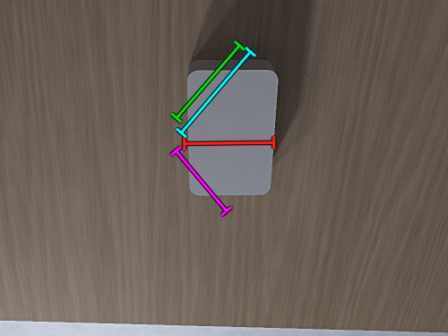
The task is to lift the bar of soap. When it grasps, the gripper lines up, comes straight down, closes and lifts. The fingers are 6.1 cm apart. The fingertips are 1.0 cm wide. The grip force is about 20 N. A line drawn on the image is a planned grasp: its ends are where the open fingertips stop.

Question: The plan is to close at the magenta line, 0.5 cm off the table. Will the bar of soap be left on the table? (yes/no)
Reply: yes
